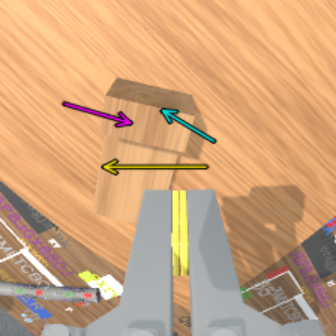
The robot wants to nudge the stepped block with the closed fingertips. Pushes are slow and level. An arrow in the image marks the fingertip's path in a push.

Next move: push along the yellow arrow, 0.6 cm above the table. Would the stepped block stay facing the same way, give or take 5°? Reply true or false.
false
